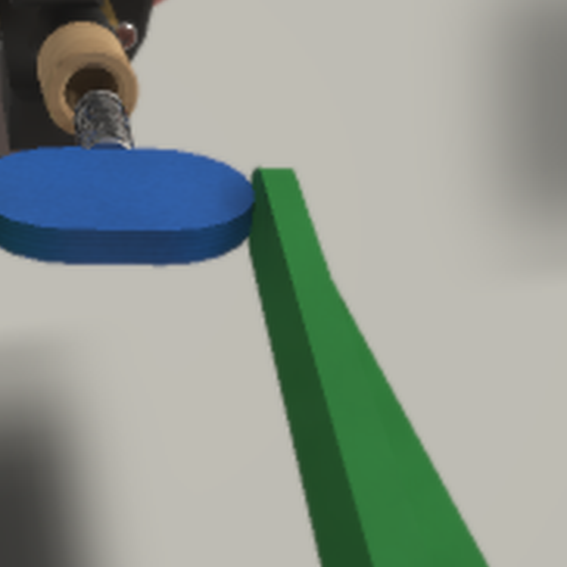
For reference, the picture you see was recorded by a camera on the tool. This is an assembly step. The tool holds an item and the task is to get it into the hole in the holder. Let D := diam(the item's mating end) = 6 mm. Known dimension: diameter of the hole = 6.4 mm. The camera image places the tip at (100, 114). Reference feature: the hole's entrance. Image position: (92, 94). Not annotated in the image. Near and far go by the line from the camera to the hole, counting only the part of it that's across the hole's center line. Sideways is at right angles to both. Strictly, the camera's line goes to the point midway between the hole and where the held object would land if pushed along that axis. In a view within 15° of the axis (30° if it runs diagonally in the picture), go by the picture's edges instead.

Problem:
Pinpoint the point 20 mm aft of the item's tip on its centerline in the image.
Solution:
(111, 190)

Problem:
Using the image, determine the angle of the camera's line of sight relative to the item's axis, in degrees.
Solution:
21°

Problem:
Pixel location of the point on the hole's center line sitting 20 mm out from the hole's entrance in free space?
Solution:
(118, 160)

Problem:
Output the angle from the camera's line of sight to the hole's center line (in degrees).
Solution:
21°

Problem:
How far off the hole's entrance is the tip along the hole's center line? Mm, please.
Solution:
6.7 mm

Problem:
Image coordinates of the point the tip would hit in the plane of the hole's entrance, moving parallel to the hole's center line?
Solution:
(92, 94)

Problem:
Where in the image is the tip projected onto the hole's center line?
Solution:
(100, 114)

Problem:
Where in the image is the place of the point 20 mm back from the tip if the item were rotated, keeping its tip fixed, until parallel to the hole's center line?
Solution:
(128, 187)

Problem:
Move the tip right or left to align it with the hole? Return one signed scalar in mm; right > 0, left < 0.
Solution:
0.0

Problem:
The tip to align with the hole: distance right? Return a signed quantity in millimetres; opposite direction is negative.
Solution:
0.0

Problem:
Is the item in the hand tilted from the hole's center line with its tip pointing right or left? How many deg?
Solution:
Right, 5°

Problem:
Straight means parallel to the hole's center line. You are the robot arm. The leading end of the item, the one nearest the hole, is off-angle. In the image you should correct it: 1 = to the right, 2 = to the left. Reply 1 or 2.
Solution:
2
